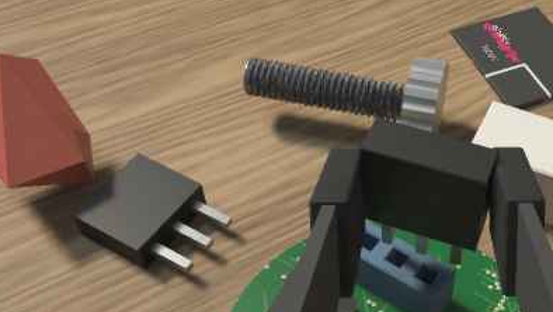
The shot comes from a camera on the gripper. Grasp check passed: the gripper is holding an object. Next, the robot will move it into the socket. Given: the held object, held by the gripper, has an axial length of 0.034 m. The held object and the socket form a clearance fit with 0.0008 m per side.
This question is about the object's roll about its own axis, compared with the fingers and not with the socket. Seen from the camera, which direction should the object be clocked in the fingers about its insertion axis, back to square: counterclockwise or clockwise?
counterclockwise

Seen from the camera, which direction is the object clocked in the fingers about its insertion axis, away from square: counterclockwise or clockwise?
clockwise

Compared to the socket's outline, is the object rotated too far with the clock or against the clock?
against

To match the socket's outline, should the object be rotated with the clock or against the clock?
with

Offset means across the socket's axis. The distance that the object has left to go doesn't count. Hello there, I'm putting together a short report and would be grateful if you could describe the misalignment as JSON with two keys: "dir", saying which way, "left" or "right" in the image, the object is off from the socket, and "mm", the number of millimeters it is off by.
{"dir": "right", "mm": 5.3}
